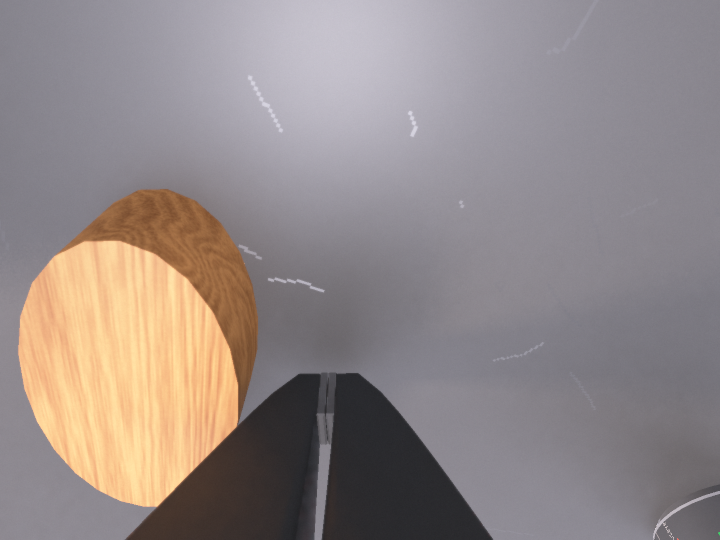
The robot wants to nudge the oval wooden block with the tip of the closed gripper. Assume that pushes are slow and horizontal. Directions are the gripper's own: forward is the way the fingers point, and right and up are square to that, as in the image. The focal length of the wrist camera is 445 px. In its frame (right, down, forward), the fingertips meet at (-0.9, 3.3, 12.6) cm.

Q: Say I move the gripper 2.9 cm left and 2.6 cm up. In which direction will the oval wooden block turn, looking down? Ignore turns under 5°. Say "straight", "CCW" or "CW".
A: CCW
